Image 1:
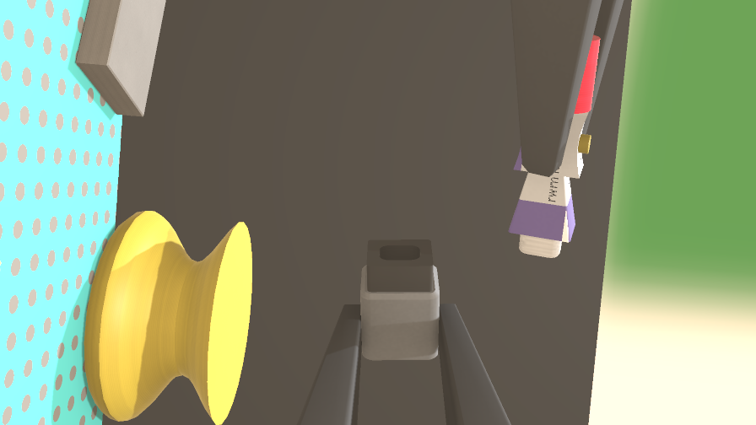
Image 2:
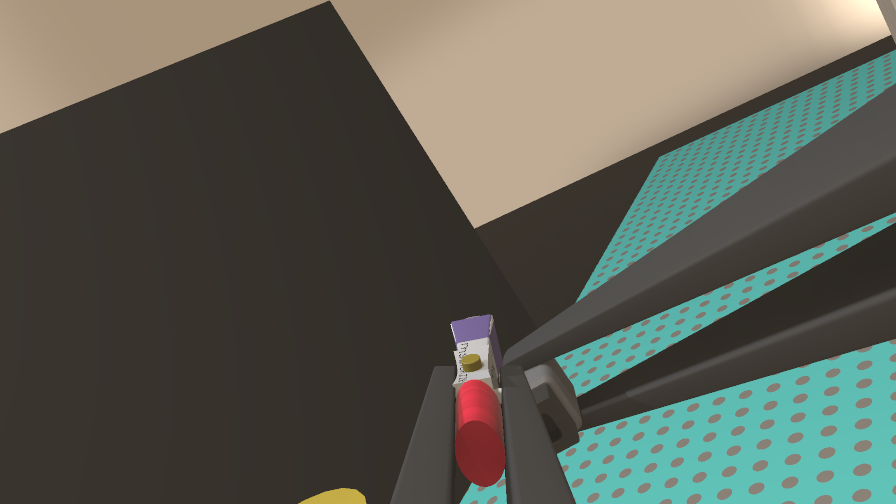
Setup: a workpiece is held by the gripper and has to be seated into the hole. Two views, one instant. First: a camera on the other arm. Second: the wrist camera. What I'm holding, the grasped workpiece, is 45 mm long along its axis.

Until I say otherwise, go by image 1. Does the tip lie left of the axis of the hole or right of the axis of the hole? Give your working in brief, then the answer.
Tip at (539, 249), hole at (399, 252)
Gap along the axis ≈ 0.9 mm
Pushed straight in, it lands at (539, 253)
Its miss has a component of 139.5 px right
Scale that way ≈ 4.75 px/mm
Offset = 139.5 / 4.75 = 29.4 mm
=> Right
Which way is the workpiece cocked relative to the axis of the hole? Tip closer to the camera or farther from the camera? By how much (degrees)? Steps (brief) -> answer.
If it were straight, the workpiece would be seen about 60° from end-on
It's seen about 60° from end-on
Its back end leans 60 - 60 = 0°
=> 0°
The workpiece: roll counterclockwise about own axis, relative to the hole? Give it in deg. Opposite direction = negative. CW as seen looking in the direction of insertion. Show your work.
Across its tip, its midline runs from (520, 246) to (558, 252)
Matched to the hole, that would run from (520, 249) to (558, 249)
So it's rolled about 21° clockwise
=> -21
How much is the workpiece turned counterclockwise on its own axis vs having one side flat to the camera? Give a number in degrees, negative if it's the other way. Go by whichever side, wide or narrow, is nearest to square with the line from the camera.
-7
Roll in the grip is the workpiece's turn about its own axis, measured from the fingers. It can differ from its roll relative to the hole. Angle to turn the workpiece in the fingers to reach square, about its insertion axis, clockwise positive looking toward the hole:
+12°
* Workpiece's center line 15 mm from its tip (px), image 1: (546, 185)
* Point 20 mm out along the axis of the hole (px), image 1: (399, 166)
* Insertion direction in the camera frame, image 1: [0.01, 0.89, 0.46]
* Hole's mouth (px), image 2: (544, 430)
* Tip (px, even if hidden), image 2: (476, 333)
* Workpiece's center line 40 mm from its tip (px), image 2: (479, 437)
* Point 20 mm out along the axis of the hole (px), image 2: (553, 485)
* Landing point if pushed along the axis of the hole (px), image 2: (476, 331)
